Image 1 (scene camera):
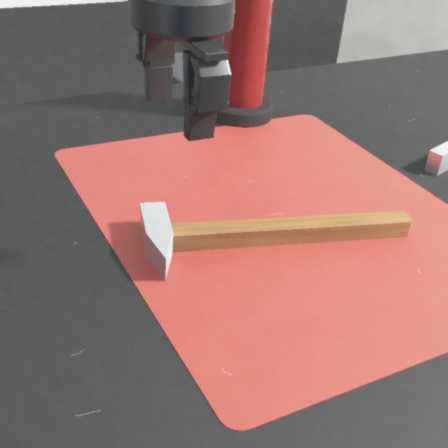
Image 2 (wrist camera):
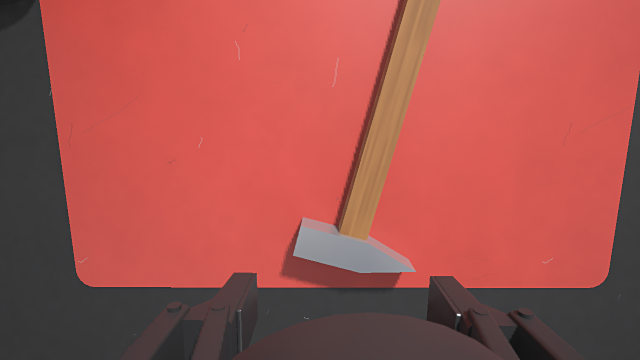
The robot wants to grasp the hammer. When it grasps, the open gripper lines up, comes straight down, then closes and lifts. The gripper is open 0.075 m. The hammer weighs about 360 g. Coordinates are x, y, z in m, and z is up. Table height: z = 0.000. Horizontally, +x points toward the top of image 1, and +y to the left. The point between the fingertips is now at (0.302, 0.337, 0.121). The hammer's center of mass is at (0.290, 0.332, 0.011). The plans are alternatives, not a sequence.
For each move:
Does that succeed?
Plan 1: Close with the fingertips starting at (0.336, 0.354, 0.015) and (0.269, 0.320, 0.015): Yes
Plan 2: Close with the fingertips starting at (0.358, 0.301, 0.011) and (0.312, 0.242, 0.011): No
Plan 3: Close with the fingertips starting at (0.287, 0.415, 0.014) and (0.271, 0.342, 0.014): No
